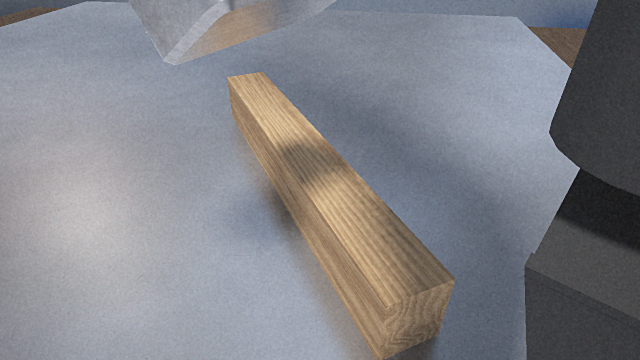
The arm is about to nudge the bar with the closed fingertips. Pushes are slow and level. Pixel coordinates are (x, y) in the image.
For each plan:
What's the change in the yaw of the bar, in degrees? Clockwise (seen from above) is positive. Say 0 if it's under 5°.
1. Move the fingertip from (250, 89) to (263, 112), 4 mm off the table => 0
